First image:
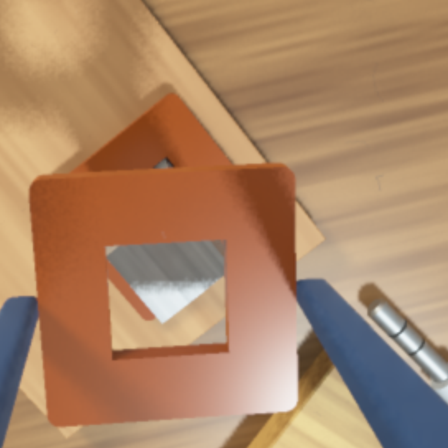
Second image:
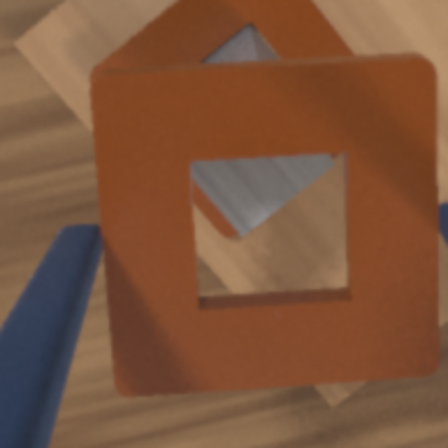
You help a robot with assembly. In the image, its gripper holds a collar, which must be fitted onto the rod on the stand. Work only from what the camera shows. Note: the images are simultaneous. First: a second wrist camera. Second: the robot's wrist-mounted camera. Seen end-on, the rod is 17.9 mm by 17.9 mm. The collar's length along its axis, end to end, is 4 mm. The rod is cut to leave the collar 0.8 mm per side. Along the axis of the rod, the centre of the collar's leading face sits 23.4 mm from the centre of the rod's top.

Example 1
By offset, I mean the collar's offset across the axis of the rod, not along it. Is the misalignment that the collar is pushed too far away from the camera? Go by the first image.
No
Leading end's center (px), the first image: x=167, y=291
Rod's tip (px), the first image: x=169, y=262
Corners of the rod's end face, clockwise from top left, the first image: x=105, y=256, x=176, y=200, x=232, y=268, x=162, y=323
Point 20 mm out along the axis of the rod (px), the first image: x=175, y=296
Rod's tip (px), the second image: x=251, y=157
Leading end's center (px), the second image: x=270, y=221
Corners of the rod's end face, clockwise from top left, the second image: x=166, y=149, x=260, y=74, x=334, y=165, x=242, y=237
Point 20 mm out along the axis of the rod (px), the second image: x=256, y=198
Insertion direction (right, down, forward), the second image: [-0.07, -0.23, 0.97]
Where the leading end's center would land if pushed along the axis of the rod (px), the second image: x=262, y=169
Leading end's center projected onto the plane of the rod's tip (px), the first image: x=161, y=253
